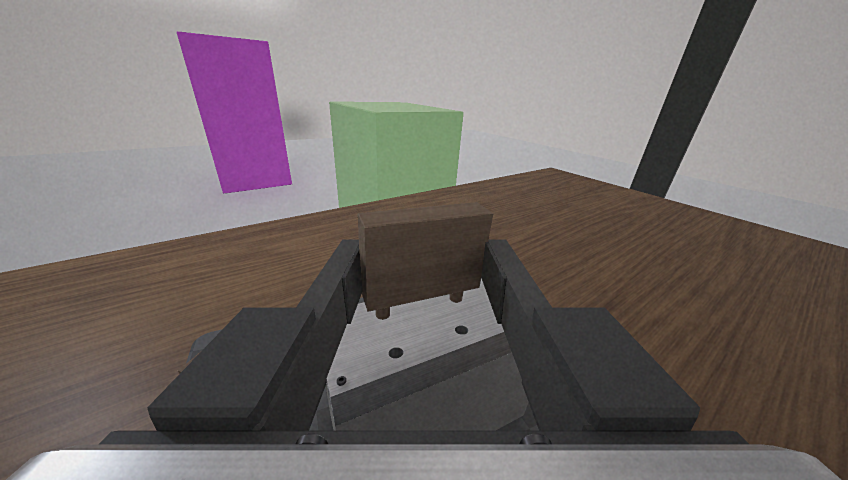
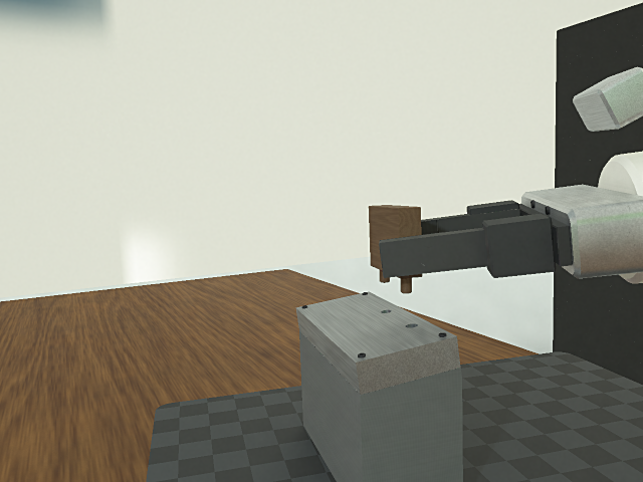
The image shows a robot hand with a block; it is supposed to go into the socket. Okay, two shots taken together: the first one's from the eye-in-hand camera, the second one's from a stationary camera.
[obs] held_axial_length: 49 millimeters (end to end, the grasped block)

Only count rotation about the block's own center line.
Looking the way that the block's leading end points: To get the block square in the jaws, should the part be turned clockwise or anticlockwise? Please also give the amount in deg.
Clockwise, 22°

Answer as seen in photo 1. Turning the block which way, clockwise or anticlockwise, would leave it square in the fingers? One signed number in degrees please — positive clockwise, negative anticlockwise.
22

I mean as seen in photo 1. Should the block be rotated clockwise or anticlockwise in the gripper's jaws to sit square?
Clockwise

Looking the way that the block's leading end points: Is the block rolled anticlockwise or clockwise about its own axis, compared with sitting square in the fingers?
Anticlockwise
